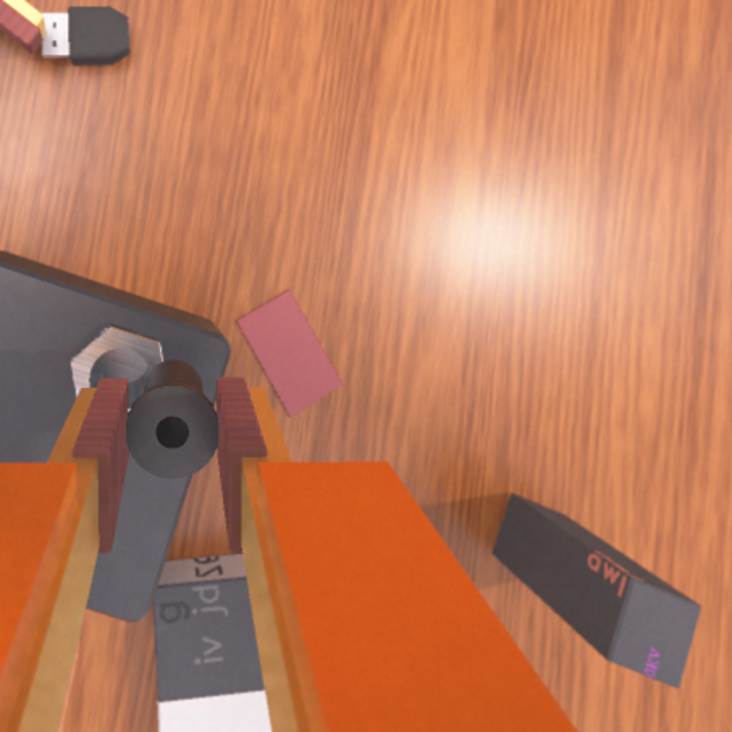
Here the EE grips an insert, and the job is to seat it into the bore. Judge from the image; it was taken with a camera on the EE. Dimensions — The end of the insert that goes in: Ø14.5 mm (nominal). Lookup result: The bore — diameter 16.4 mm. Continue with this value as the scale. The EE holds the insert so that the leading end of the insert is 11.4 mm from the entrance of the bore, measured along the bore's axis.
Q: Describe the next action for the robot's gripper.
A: Tilt the insert's tail end 4° to the right and 7° toward the top of the picture, pivoting on its tip. Shift the insert 13.9 mm to the left. Then slide it straight in.
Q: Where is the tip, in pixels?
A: (173, 388)
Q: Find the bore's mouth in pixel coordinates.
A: (119, 379)
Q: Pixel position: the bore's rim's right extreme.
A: (150, 378)
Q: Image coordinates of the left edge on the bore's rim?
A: (89, 379)
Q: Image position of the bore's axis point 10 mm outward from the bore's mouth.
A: (117, 390)
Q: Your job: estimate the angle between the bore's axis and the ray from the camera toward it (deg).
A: 15
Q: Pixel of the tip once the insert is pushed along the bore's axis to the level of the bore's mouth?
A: (171, 376)
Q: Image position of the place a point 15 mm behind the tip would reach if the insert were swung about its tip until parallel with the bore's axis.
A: (177, 408)
